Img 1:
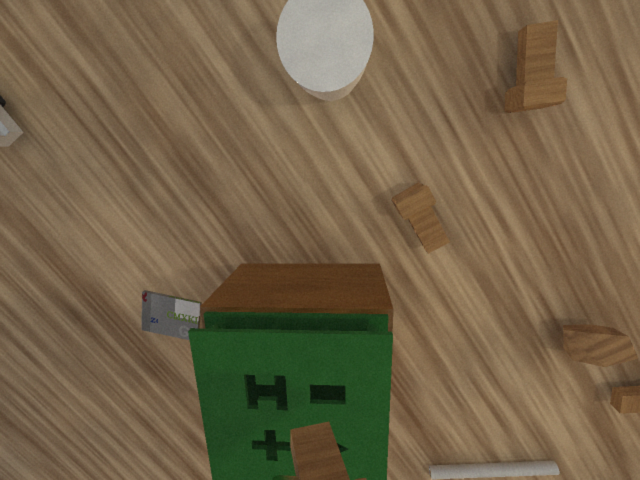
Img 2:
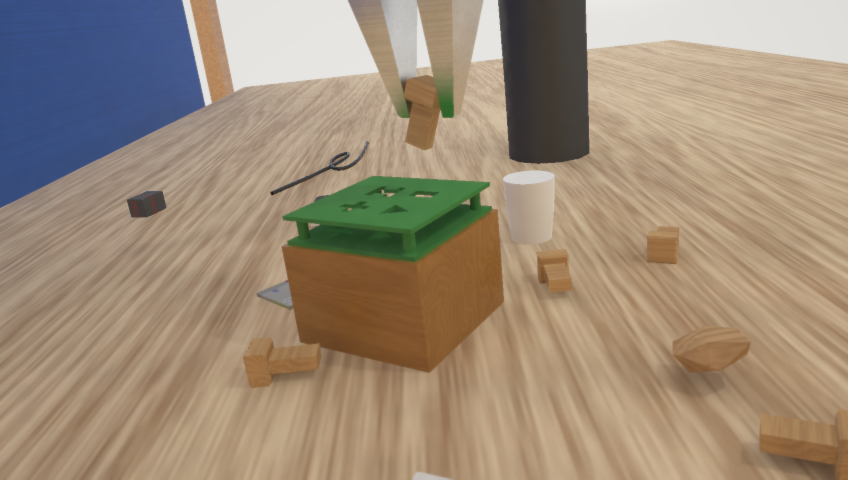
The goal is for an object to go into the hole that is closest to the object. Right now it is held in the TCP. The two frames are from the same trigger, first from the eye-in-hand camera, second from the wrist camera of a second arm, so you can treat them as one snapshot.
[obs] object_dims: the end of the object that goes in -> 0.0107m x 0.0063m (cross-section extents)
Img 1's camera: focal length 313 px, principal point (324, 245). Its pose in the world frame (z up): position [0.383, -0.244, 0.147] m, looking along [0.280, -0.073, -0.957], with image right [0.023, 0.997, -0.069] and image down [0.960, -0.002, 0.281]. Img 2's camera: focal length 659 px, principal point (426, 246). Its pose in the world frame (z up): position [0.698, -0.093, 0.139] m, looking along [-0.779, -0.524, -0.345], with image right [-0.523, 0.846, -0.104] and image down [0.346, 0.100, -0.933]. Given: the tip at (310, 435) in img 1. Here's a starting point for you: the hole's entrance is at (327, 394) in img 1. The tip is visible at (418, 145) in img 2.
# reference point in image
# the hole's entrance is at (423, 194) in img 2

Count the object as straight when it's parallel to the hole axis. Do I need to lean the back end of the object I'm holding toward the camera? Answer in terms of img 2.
No.
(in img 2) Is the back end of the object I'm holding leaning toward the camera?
Yes.
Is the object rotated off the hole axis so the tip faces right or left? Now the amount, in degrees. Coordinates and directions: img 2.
left, 17°
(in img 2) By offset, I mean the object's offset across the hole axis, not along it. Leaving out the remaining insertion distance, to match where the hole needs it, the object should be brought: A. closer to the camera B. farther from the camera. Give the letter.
A
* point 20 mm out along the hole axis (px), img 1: (323, 447)
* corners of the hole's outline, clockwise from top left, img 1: (309, 384), (345, 385), (345, 404), (309, 403)
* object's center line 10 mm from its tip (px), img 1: (319, 468)
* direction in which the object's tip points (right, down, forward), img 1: [-0.26, -0.24, 0.93]
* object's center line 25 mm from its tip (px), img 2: (429, 90)
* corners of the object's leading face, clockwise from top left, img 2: (404, 142), (413, 139), (432, 147), (424, 150)
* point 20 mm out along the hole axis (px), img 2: (418, 150)
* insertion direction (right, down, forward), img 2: [0.10, 0.93, 0.34]
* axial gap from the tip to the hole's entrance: 20.9 mm
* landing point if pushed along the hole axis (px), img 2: (423, 190)
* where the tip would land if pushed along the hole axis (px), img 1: (317, 381)
